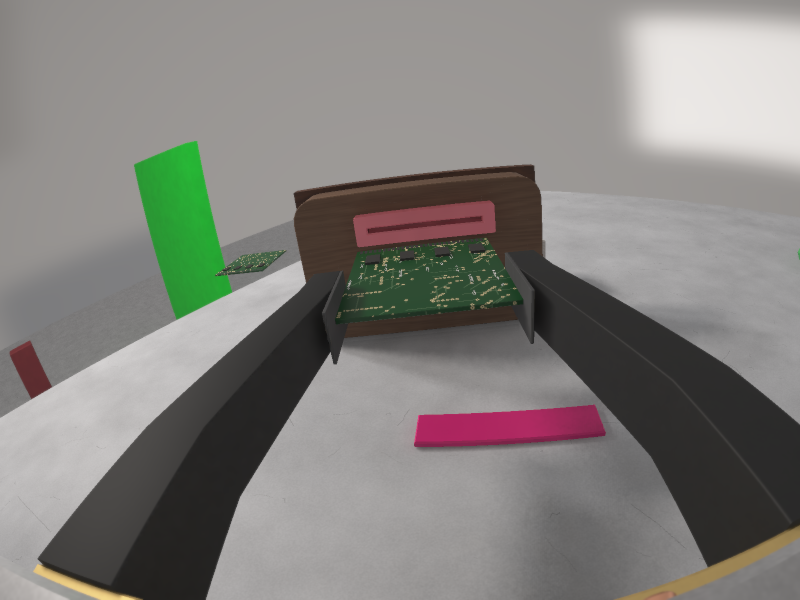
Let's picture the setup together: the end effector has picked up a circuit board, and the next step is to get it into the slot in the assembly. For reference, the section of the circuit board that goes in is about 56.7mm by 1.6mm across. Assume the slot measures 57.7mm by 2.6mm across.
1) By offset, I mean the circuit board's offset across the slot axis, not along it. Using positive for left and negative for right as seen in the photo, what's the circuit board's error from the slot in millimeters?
+2.4 mm
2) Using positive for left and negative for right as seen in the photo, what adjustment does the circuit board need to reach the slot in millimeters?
-2.4 mm
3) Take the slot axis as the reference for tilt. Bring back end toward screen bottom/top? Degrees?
Toward screen top, 2°
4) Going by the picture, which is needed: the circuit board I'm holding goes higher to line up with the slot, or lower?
higher
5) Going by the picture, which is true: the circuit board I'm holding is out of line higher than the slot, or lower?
lower
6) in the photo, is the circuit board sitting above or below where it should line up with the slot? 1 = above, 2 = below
2
